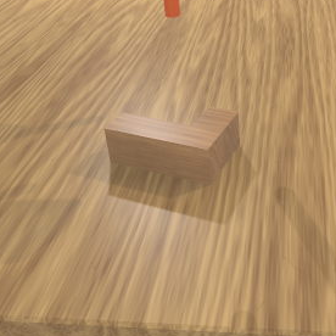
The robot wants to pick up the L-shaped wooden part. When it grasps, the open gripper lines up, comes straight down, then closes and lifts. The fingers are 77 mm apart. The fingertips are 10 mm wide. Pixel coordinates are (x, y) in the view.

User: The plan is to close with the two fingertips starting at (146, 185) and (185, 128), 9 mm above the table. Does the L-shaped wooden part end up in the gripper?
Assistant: Yes
